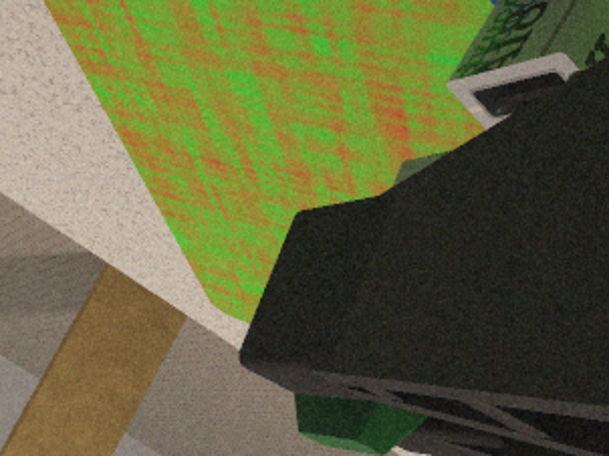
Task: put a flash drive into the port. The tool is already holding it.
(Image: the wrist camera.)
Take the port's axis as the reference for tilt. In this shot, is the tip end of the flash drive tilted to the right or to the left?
It's tilted to the left.

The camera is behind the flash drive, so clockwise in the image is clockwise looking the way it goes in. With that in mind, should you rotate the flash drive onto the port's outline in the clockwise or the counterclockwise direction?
Rotate it in the clockwise direction.

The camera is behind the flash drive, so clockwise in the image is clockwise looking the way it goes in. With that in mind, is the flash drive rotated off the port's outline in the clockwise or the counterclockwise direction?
It's rotated off in the counterclockwise direction.

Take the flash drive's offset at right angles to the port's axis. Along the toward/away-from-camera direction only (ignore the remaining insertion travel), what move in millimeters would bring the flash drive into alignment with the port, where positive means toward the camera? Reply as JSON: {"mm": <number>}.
{"mm": -1.7}

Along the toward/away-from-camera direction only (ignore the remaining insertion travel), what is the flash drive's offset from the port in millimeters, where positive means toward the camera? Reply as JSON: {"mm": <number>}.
{"mm": 1.7}

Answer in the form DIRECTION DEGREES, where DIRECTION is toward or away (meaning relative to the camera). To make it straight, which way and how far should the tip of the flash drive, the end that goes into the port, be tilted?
away 8

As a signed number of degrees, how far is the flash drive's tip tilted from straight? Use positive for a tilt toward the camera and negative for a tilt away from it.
+8°

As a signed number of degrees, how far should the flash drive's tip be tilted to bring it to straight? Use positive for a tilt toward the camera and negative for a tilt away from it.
-8°

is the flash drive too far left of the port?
yes

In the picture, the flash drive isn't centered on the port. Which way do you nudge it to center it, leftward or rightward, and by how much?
Rightward, 3.4 mm
